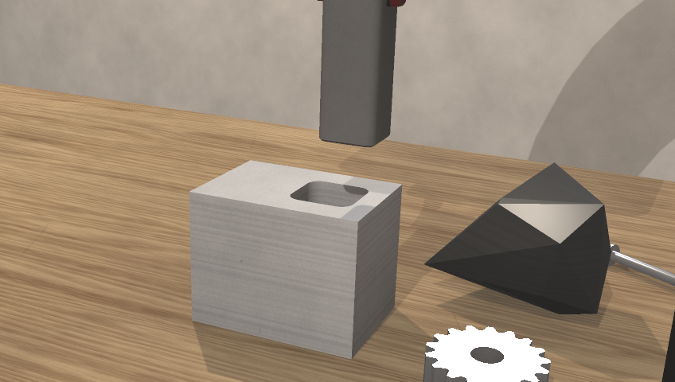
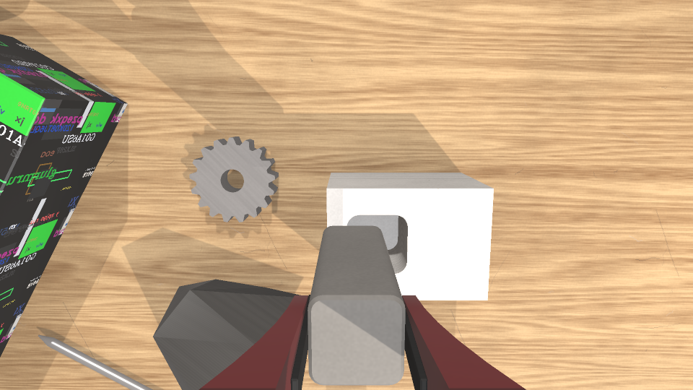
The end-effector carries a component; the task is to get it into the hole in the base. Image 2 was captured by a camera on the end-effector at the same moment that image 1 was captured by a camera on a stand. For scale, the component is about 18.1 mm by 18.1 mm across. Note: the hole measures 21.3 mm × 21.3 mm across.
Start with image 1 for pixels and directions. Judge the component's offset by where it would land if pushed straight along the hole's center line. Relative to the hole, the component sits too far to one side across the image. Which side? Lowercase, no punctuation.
right
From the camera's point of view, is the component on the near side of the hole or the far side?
The near side.
